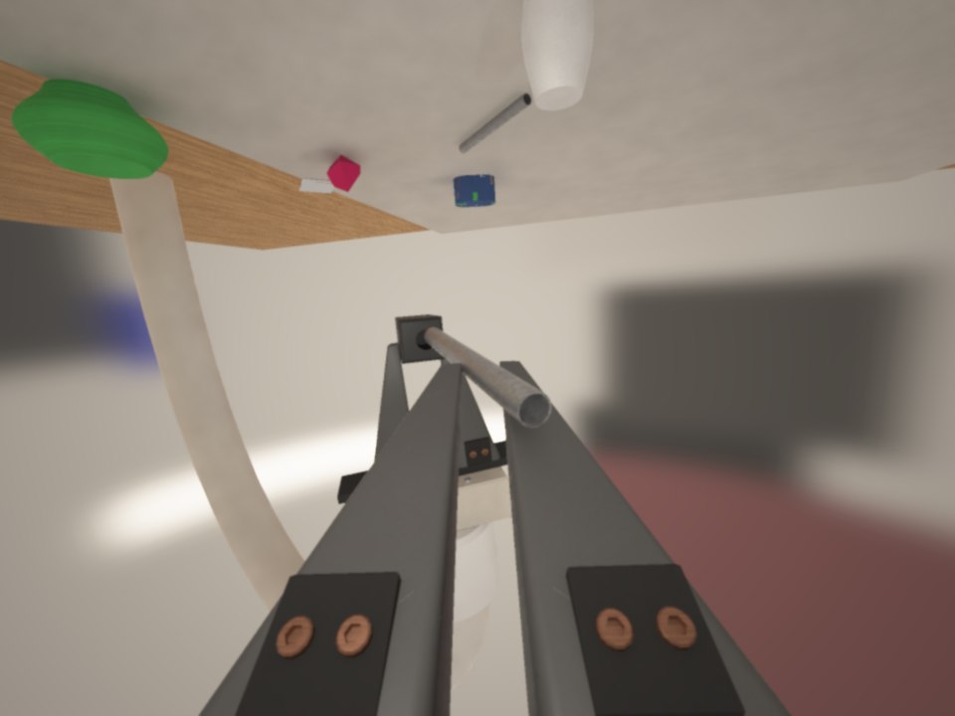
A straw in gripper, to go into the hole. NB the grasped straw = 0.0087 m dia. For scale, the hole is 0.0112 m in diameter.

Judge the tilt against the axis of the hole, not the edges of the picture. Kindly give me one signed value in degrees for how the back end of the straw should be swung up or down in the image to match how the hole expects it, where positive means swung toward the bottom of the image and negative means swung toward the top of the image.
-5°

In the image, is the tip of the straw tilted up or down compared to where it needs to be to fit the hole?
up

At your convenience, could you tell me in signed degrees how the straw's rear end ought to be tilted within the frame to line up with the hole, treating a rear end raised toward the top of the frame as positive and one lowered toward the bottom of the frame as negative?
+5°

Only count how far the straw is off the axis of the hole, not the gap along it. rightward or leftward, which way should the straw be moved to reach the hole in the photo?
leftward

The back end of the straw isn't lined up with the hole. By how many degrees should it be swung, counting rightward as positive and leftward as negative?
-6°

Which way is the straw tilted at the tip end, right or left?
Left

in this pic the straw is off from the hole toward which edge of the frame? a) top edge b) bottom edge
a

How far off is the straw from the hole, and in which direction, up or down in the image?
3 mm up
